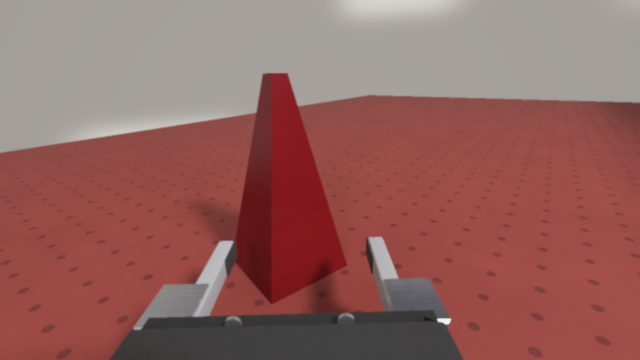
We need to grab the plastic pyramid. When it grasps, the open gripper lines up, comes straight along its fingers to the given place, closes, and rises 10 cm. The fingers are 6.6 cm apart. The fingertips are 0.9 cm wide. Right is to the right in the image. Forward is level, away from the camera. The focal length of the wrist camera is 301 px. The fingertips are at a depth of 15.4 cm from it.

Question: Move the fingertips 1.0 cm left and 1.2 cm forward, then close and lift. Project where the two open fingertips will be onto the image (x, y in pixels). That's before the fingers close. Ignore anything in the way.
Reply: (224, 236) and (345, 232)

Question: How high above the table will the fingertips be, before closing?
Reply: 3.6 cm

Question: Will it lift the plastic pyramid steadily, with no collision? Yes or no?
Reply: No
